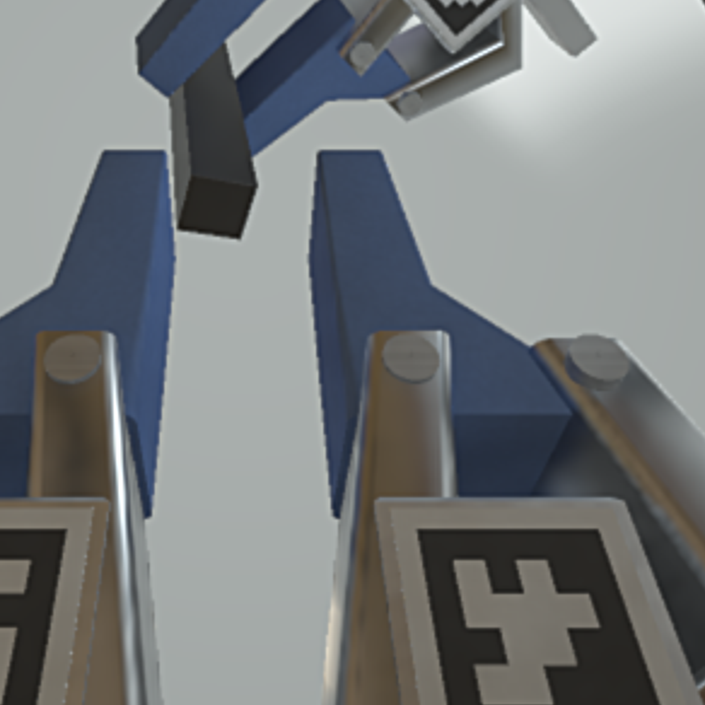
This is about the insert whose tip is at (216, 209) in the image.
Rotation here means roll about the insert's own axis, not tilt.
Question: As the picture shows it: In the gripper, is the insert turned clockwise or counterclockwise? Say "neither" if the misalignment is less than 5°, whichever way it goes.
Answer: counterclockwise

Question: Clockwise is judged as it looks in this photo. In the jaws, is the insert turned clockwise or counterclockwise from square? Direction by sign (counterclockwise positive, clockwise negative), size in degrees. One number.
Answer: 31

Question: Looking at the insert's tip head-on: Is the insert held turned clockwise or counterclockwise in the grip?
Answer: counterclockwise
